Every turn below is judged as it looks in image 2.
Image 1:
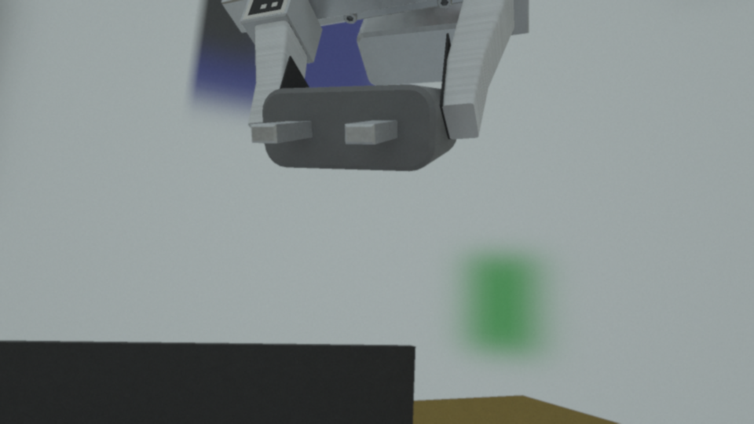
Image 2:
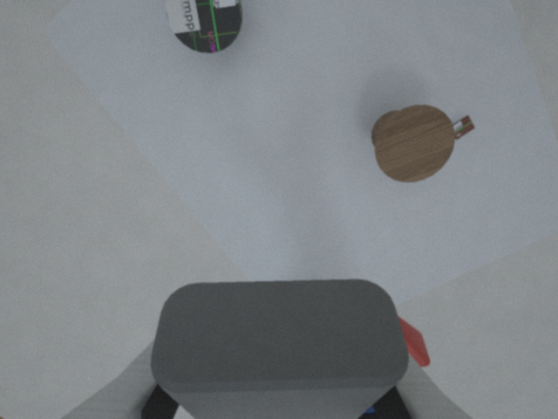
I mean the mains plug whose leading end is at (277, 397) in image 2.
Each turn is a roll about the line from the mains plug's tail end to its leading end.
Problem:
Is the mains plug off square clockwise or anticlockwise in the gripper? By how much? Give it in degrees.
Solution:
4° anticlockwise
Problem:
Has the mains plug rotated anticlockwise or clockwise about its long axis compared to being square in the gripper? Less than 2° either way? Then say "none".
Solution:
Anticlockwise
